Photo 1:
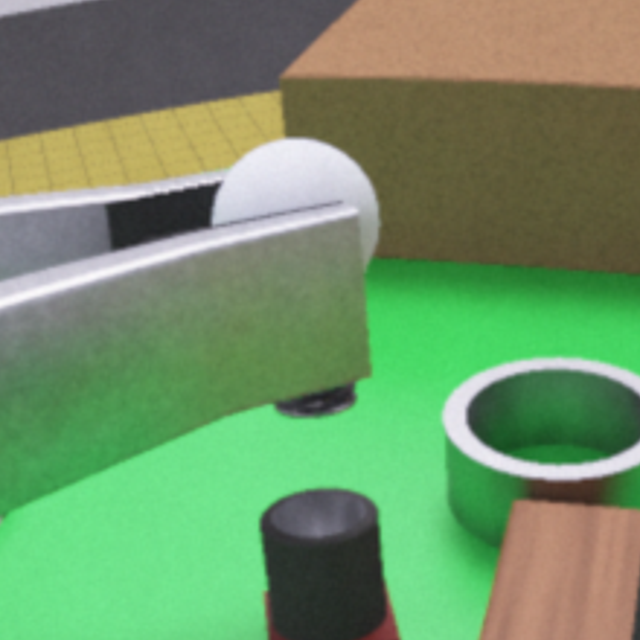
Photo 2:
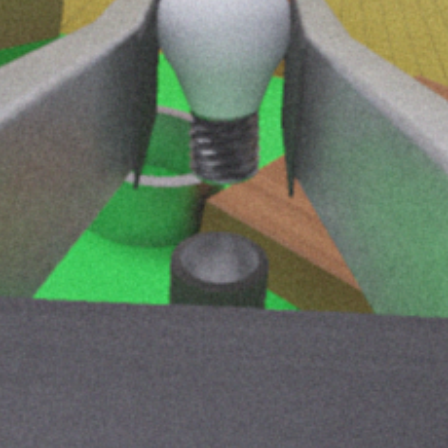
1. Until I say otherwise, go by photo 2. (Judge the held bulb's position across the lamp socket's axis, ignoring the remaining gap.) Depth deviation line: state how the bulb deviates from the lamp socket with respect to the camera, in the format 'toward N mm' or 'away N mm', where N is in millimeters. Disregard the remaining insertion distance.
away 1.2 mm
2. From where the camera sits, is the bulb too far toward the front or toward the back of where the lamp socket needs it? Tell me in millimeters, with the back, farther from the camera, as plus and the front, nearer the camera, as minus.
+1.2 mm
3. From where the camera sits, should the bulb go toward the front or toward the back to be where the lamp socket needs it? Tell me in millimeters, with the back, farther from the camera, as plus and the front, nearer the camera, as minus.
-1.2 mm
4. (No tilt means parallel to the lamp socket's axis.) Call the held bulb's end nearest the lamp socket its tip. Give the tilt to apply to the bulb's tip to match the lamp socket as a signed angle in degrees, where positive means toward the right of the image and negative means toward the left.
-3.6°
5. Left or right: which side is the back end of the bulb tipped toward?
Left
